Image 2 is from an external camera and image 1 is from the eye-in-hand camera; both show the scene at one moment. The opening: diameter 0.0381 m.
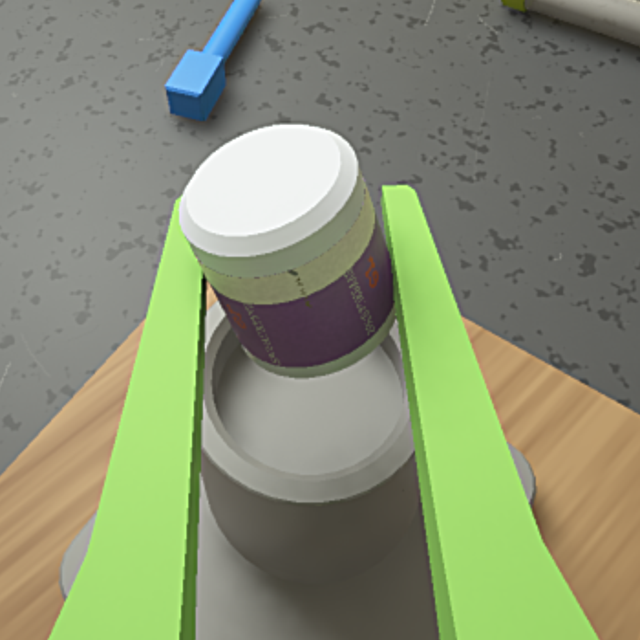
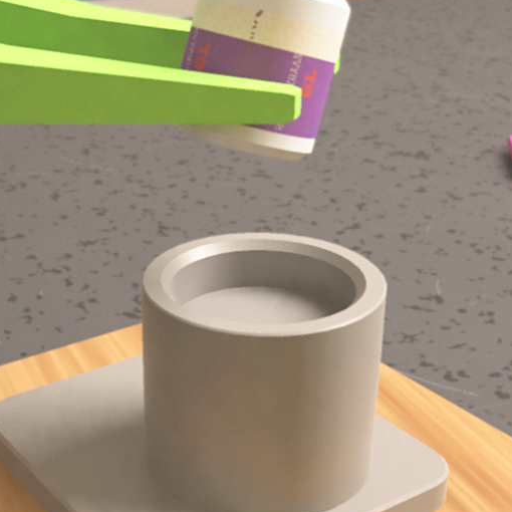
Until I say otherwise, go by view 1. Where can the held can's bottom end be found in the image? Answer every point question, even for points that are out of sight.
[320, 313]
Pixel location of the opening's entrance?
[307, 370]
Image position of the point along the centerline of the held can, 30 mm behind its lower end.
[263, 180]
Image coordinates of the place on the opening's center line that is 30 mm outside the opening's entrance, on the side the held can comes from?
[303, 283]
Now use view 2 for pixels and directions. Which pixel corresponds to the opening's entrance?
[263, 278]
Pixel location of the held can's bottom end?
[237, 143]
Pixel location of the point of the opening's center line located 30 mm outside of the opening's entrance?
[267, 136]
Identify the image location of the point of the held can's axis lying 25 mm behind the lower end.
[271, 13]
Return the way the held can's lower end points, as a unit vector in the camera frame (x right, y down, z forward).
[-0.24, 0.94, 0.23]
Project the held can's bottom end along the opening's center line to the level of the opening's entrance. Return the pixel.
[235, 279]
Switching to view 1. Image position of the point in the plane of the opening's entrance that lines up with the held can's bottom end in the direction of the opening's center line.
[322, 395]
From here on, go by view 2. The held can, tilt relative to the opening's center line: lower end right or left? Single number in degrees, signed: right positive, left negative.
-13
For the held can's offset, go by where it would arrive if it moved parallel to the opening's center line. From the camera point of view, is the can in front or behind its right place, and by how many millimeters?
In front, 1 mm
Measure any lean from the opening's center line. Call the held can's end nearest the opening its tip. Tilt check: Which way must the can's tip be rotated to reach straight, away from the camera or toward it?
The tip must be rotated 12° away from the camera.
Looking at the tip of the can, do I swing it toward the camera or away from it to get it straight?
Away
